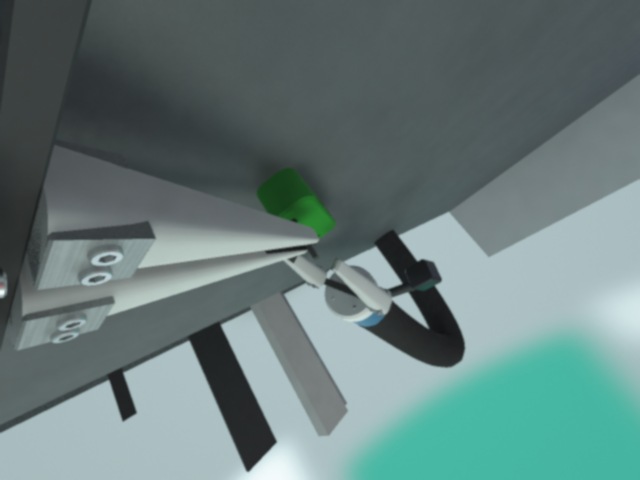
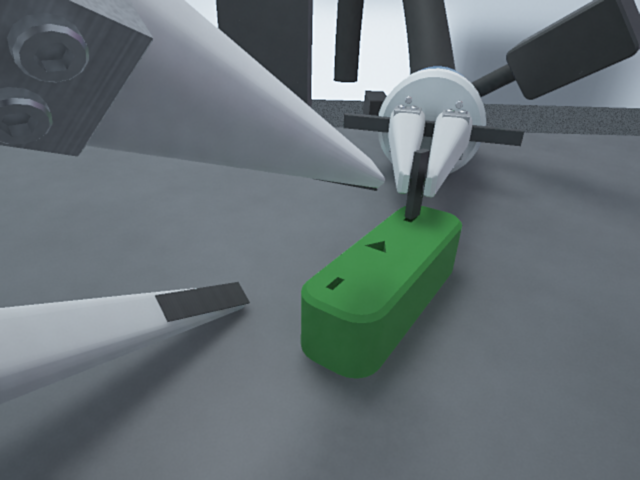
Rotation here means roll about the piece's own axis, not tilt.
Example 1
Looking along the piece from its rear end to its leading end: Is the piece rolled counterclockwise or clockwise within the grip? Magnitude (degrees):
28° clockwise
